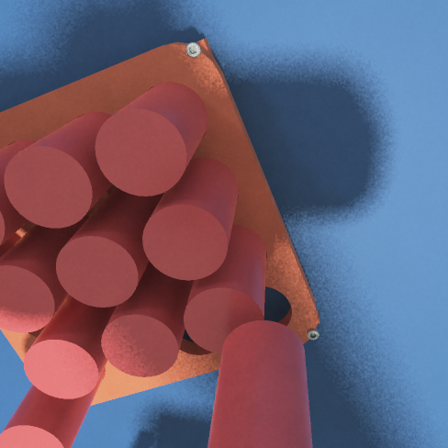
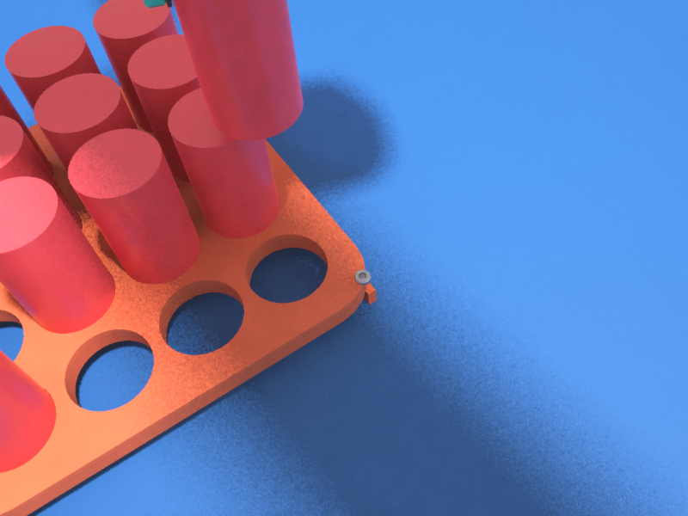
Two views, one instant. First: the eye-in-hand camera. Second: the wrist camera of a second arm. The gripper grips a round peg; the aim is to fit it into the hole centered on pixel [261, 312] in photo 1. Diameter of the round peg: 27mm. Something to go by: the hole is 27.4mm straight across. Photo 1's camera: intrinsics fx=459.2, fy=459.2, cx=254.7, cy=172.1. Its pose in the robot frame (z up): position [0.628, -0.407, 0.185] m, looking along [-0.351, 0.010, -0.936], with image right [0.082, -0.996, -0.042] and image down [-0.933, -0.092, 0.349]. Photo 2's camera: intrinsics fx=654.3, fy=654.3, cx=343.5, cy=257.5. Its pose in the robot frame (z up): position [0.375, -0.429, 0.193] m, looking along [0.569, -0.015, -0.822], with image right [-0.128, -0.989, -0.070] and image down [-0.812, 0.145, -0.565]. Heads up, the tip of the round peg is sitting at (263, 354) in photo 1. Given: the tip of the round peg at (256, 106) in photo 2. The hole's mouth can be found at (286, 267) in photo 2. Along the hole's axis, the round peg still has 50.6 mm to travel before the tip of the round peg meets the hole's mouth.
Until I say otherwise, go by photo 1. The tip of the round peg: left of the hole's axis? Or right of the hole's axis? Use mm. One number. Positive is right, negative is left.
1
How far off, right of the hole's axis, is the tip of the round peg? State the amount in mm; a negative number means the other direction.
1
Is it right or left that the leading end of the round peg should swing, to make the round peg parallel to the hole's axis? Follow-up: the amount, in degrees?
0.0 deg
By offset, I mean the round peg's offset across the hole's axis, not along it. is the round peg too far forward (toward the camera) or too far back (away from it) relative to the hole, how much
too far forward, 22 mm
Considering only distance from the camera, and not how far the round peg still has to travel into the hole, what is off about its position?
It is too close to the camera
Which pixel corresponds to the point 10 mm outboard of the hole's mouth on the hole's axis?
(260, 327)
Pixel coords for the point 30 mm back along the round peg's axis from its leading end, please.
(260, 435)
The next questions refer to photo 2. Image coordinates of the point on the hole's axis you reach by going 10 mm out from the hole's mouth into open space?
(282, 250)
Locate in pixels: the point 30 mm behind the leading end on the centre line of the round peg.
(234, 15)
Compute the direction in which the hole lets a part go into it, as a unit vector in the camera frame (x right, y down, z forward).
[0.07, 0.57, 0.82]
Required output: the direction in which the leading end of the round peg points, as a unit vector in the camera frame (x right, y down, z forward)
[0.07, 0.57, 0.82]
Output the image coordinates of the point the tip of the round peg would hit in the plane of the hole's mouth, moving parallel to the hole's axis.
(282, 215)
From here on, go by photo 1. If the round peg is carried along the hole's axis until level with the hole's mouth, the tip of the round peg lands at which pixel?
(266, 269)
